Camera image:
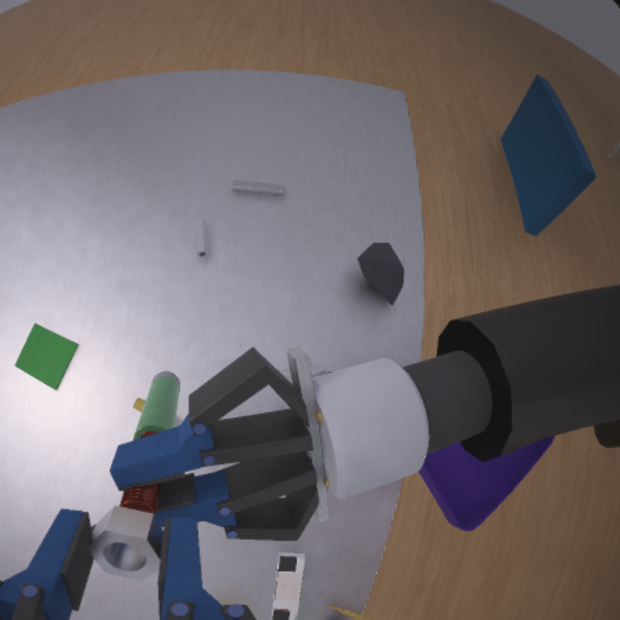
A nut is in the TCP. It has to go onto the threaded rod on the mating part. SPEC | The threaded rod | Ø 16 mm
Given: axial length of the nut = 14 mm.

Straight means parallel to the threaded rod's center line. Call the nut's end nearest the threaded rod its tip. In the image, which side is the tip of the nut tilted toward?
Right
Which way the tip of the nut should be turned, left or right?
It should be turned to the left.
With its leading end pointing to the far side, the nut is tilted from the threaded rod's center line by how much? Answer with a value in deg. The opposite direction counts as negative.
-3
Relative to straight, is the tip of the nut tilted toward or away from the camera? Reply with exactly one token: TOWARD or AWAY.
TOWARD
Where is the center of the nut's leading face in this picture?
(132, 532)
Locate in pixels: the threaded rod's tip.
(136, 514)
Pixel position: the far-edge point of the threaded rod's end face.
(133, 526)
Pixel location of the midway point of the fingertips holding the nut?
(128, 536)
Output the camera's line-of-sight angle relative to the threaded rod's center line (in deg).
42
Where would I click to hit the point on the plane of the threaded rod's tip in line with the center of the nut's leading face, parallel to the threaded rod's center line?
(136, 514)
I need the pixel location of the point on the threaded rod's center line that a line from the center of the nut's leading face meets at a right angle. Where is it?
(132, 532)
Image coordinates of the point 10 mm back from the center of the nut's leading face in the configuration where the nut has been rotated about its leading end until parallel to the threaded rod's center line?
(128, 549)
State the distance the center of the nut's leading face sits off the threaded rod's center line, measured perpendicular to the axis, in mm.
0.1
